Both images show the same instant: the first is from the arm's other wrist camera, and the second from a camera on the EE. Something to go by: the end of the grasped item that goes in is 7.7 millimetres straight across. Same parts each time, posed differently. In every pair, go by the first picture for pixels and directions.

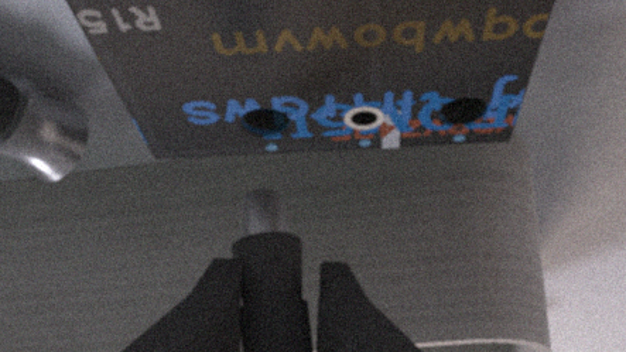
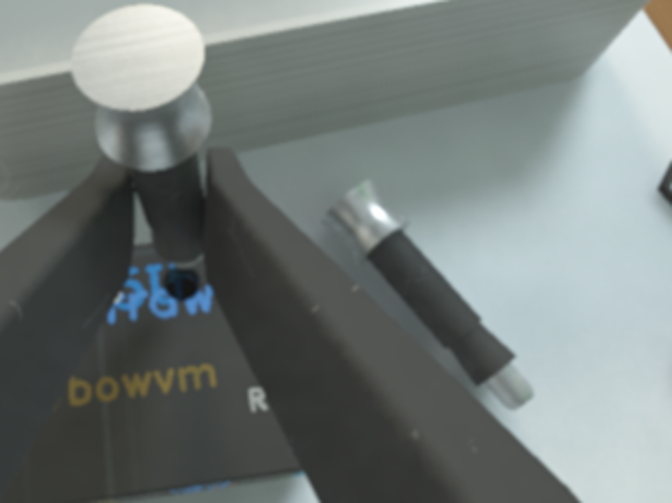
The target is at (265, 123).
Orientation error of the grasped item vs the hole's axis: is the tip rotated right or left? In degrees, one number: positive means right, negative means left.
-6
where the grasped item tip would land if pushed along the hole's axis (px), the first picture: (261, 128)
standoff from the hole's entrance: 12.9 mm

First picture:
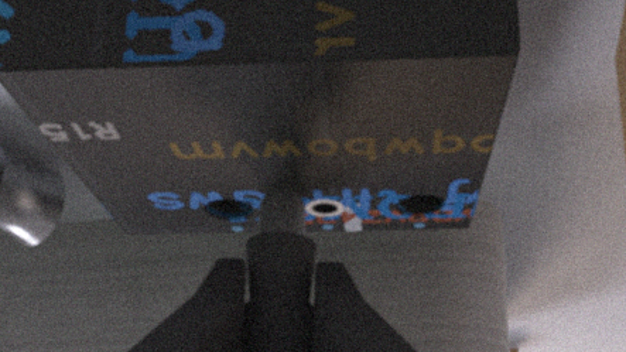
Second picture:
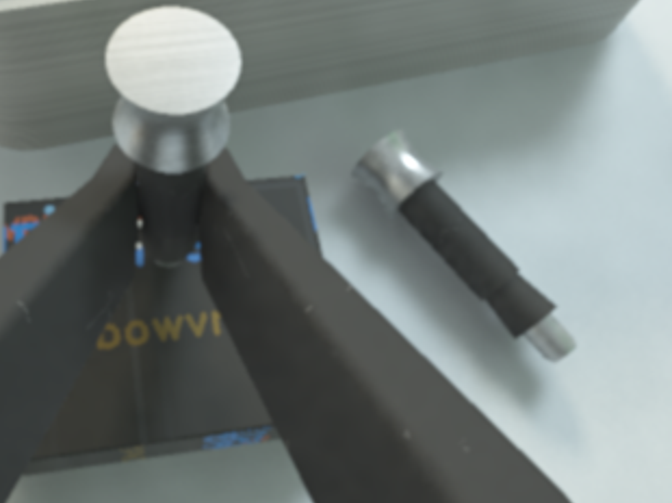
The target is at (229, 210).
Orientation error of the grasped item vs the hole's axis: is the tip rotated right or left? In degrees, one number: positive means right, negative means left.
0
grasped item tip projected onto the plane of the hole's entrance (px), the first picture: (282, 196)
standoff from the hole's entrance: 0.2 mm
